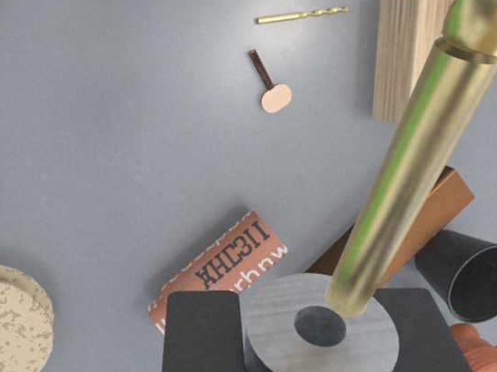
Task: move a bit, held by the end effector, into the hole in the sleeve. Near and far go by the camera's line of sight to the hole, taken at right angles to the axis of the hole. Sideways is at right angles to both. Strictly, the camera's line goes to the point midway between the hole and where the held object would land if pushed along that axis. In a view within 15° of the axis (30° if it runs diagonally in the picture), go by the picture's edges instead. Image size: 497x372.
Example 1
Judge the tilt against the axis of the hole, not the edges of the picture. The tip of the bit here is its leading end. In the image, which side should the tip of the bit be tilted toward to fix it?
Right
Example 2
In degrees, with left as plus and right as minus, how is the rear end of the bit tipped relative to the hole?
-8.0°
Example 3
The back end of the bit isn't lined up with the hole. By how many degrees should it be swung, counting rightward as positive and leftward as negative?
-8.0°
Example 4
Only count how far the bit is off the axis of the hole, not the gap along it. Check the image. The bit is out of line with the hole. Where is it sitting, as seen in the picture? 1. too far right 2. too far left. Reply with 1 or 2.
1
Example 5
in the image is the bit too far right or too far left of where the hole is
too far right
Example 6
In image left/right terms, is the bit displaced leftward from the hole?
No
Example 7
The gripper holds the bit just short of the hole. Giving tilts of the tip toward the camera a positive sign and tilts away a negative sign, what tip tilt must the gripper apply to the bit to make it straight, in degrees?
+4.9°
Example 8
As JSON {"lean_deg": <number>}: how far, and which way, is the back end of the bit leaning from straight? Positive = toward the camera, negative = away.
{"lean_deg": 4.9}
